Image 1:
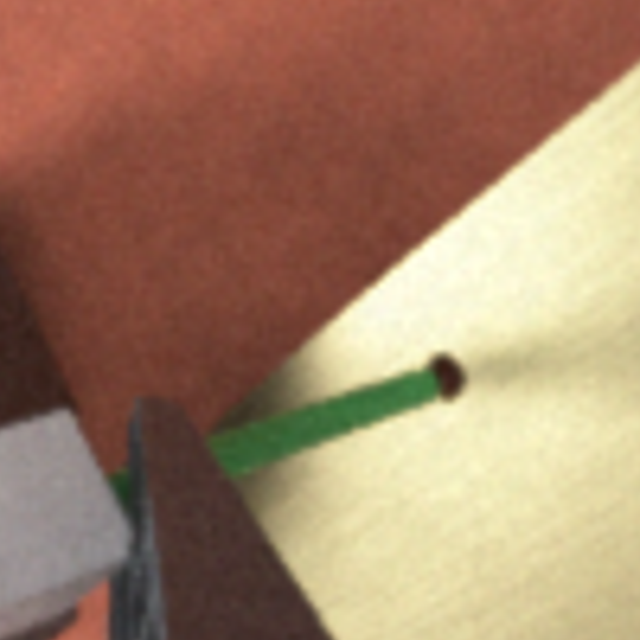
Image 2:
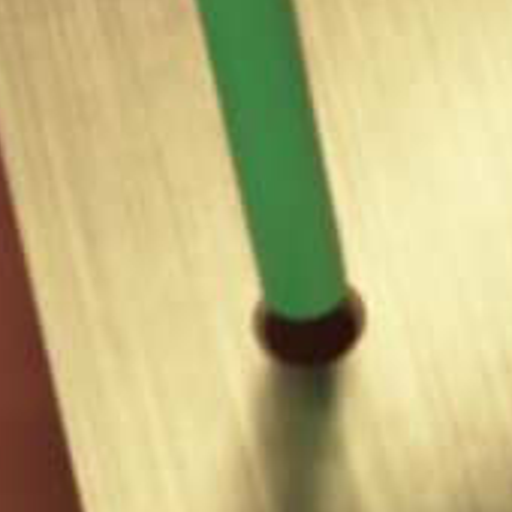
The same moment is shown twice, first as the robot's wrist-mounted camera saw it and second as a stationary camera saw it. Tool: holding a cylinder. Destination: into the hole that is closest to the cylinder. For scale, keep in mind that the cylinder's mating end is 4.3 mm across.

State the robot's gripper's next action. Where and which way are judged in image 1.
It's lined up and straight, so slide it straight in.
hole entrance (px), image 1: [444, 377]
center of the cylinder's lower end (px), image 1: [422, 386]
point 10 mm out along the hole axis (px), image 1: [384, 398]
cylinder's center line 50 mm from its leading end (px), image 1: [69, 512]
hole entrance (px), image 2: [309, 320]
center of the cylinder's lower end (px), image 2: [303, 281]
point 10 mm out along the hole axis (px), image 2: [285, 205]
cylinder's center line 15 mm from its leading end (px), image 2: [265, 100]
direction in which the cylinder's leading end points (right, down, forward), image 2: [0.00, 0.52, 0.85]
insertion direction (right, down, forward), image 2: [0.00, 0.52, 0.85]
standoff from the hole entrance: 4 mm
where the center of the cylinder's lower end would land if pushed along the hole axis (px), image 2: [312, 322]
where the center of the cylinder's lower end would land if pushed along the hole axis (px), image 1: [444, 378]
